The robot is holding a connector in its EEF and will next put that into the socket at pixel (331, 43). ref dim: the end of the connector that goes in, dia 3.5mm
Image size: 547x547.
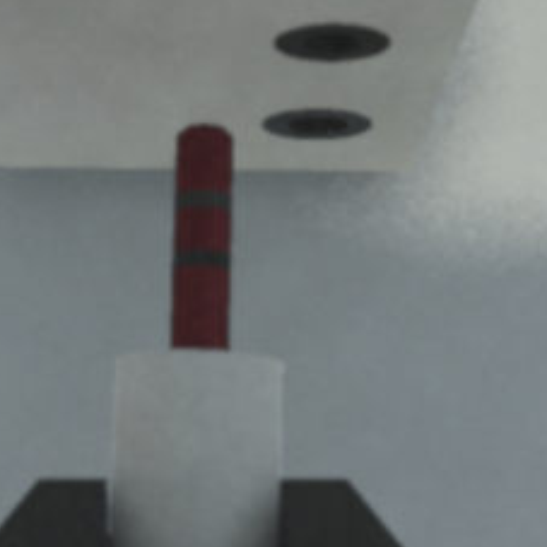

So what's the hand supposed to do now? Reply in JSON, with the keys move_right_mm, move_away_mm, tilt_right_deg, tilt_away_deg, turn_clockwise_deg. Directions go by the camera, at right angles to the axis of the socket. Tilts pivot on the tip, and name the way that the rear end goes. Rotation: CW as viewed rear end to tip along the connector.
{"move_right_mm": 7.6, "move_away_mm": -0.4, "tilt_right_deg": 1, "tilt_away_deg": 0, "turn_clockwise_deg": 0}
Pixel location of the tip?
[205, 129]
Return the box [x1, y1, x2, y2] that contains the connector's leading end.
[185, 123, 225, 134]
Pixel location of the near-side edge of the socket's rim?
[333, 32]
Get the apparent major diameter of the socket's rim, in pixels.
61
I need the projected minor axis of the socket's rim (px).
20
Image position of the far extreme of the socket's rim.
[330, 52]
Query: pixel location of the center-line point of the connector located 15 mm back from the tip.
[198, 379]
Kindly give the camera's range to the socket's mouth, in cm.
10.4 cm
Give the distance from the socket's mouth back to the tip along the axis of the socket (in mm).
5.3
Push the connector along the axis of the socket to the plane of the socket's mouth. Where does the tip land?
[206, 45]
